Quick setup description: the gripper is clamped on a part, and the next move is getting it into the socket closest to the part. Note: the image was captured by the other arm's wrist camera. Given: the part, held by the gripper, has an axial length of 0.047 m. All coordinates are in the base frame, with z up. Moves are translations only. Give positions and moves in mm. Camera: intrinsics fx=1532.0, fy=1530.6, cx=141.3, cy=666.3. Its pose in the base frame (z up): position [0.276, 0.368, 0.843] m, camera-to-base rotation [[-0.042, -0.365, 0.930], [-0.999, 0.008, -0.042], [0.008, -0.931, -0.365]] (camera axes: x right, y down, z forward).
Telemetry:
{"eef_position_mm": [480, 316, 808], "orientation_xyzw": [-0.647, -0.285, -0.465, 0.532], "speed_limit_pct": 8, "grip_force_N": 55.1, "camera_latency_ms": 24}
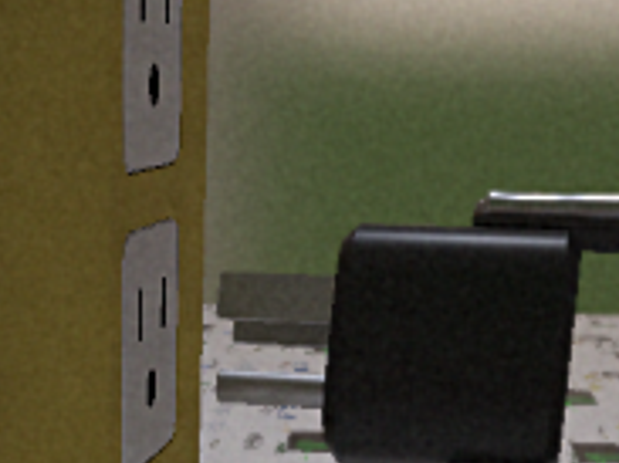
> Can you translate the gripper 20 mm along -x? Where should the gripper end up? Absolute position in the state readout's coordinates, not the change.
[460, 316, 808]
